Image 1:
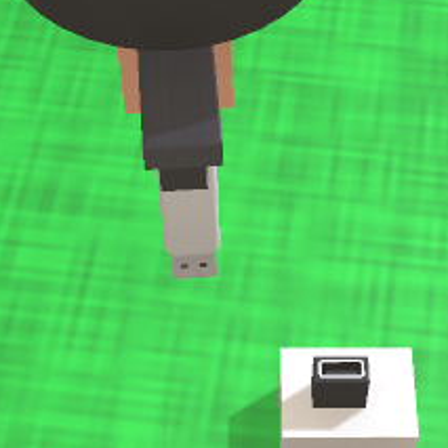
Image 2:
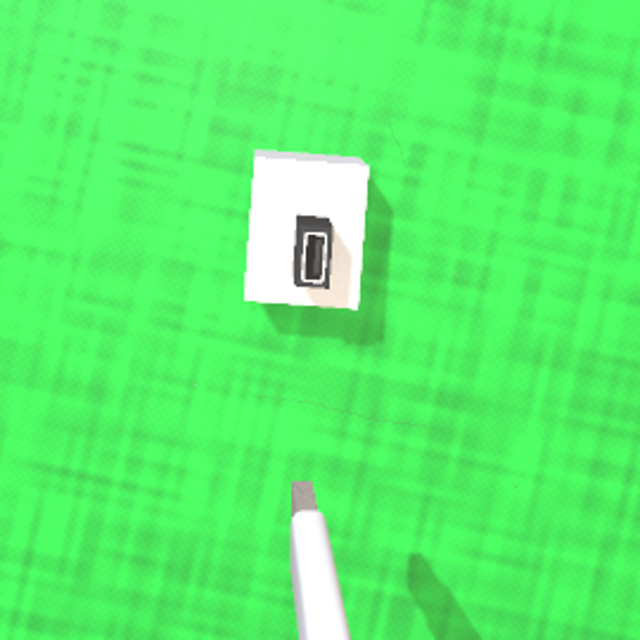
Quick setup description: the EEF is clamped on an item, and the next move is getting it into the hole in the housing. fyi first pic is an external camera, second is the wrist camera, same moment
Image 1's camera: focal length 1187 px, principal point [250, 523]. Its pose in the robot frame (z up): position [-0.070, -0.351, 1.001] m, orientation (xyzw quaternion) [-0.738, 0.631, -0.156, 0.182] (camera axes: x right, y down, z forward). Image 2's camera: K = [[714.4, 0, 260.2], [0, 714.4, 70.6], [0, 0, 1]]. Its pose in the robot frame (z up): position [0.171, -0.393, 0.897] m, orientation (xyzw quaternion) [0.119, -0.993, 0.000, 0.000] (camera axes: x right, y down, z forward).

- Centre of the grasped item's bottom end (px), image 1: [194, 271]
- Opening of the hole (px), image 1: [341, 368]
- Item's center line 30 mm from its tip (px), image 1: [188, 199]
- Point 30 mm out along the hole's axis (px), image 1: [348, 307]
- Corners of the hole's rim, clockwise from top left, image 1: [321, 362], [361, 362], [362, 375], [321, 375]
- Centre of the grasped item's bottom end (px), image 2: [301, 507]
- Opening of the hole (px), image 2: [314, 257]
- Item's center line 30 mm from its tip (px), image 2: [319, 614]
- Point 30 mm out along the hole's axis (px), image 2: [323, 290]
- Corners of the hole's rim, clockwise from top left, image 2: [307, 234], [324, 235], [321, 280], [303, 279]
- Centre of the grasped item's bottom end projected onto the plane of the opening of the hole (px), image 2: [293, 413]
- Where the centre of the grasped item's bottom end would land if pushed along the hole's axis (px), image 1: [200, 362]

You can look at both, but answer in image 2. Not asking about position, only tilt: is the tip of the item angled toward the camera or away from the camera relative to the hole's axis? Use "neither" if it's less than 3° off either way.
neither

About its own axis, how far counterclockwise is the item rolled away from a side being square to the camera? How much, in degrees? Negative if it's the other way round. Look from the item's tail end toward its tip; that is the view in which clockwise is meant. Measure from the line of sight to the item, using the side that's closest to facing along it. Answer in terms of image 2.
-9

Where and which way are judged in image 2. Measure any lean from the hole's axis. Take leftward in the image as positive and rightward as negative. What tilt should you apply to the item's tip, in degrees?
-2°

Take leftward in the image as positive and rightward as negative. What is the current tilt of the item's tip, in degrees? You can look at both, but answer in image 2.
2°

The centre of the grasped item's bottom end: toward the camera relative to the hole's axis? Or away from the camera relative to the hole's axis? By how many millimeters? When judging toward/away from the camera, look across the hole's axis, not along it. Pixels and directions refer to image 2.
Away, 41.7 mm

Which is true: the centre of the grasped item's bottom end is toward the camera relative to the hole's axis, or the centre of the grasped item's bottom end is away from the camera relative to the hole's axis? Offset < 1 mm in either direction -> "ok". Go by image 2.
Away

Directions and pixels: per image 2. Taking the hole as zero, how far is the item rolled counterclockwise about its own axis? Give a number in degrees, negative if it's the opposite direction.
4

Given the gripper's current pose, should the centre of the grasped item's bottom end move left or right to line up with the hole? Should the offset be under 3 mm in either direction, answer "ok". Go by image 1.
Right

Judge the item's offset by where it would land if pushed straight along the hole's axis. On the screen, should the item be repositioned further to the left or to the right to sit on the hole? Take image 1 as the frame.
It should be repositioned further to the right.
